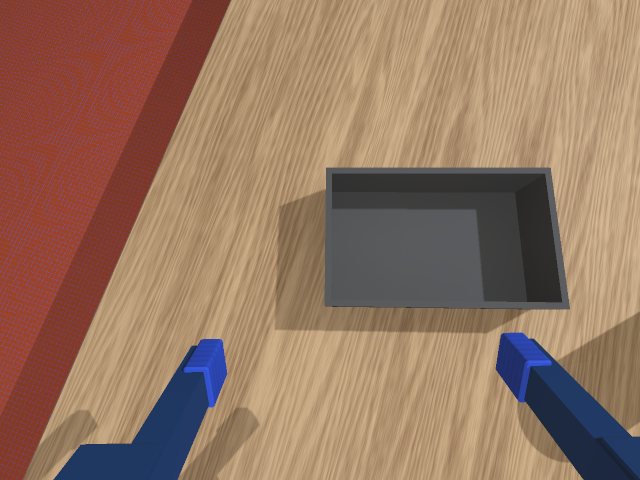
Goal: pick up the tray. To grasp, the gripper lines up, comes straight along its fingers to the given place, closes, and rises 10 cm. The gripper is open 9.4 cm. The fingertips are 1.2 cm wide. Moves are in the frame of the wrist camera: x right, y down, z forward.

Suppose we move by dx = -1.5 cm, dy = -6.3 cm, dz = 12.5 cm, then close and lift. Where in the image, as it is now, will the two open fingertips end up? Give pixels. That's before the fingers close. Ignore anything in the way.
(253, 209) and (383, 206)

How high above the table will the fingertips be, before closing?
1.6 cm

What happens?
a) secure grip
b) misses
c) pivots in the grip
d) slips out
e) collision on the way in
a

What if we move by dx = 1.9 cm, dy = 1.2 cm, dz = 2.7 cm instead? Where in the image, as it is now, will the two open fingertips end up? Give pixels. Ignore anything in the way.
(287, 362) and (508, 358)

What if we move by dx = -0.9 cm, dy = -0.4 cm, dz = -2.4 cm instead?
(169, 374) and (512, 368)
